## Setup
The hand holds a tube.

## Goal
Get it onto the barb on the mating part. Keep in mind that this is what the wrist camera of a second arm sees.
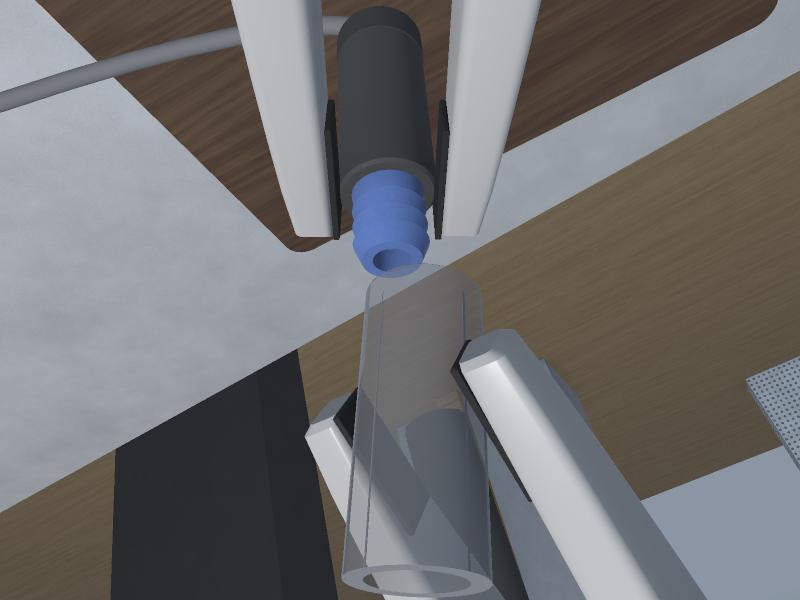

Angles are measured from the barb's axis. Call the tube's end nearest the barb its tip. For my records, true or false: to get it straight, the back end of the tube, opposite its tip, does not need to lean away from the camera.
False
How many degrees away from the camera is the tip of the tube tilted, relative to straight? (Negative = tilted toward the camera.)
3°
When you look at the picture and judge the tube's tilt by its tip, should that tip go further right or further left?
The tip should go further left.
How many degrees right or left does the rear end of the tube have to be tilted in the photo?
5° right.
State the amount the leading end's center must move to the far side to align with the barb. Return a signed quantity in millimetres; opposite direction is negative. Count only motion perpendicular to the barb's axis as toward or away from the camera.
-2.1
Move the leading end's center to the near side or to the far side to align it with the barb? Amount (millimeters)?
Near side, 2.1 mm
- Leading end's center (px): [423, 298]
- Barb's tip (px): [392, 260]
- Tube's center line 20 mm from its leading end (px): [420, 404]
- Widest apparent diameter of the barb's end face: 61 px
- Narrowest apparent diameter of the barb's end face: 36 px
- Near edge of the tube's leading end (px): [422, 262]
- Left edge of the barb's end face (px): [361, 262]
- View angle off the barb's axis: 54°
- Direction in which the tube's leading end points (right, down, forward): [0.04, -0.82, 0.57]
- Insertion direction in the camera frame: [-0.05, -0.84, 0.54]
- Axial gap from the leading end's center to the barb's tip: 6.9 mm
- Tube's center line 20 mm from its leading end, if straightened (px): [433, 407]
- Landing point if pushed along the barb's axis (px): [420, 265]
